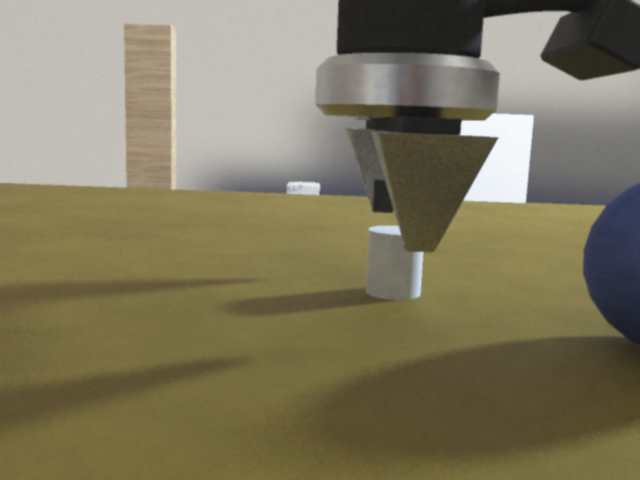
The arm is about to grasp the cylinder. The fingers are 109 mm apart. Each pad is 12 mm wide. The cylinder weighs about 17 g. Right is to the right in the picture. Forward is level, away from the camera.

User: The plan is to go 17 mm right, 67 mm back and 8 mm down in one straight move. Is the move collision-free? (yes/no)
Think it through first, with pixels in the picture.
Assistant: Path of the gripper's tip: (397, 228) to (461, 277)
Height above the table: 34 mm to 26 mm
After 37 mm, a finger hits the cylinder at (396, 226).
Answer: no
